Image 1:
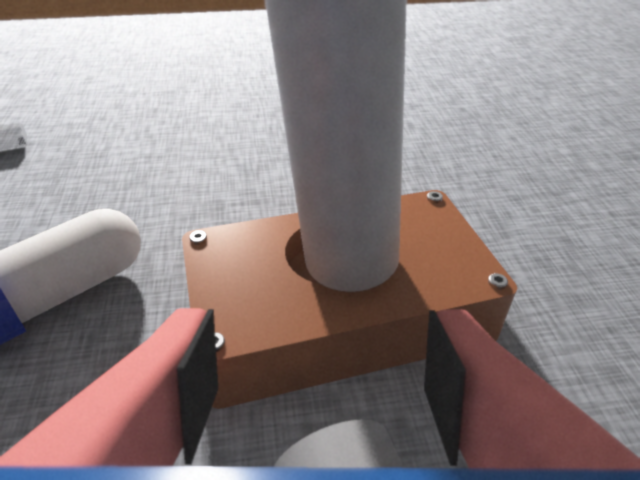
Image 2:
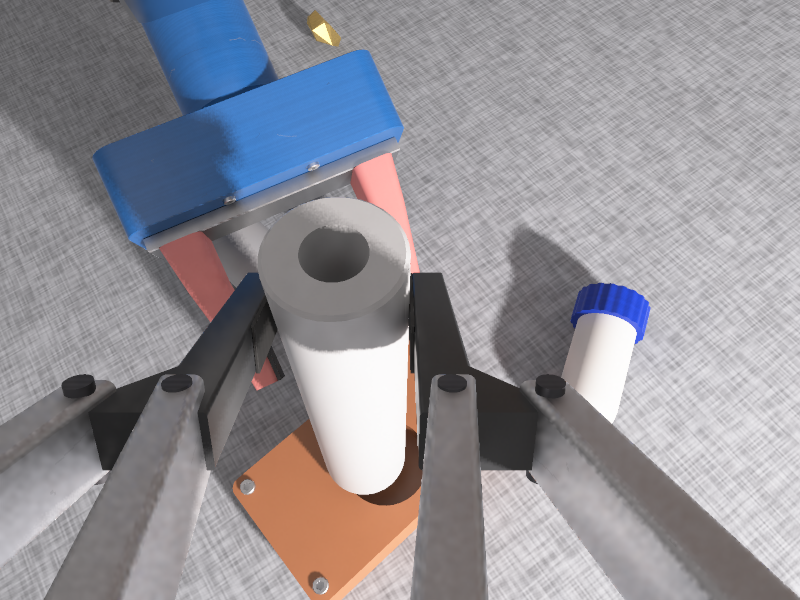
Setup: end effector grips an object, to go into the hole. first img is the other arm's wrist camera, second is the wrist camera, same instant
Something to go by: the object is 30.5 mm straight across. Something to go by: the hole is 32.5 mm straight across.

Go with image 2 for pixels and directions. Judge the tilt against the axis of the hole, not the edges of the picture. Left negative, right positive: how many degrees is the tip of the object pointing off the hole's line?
-4°

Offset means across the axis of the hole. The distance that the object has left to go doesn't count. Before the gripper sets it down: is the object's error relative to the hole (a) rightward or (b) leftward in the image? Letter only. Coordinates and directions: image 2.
b

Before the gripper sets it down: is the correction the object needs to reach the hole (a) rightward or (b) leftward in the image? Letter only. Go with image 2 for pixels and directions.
a

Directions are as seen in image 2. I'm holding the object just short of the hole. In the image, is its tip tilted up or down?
Down

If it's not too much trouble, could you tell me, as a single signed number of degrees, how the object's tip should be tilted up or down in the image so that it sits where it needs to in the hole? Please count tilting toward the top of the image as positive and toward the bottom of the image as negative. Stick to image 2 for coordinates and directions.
+4°

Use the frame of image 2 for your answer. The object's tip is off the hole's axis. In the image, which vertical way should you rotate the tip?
Up

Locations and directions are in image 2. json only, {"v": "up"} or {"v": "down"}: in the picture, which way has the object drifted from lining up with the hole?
{"v": "up"}
